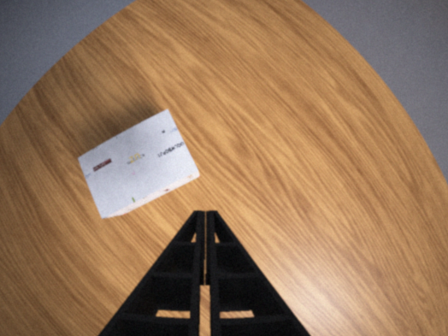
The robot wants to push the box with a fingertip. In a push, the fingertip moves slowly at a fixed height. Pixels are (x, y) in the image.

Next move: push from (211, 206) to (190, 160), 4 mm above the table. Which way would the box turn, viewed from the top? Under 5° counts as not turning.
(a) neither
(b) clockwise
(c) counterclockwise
c

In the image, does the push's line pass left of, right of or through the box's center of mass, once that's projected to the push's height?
Right of it

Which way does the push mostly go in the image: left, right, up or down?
up
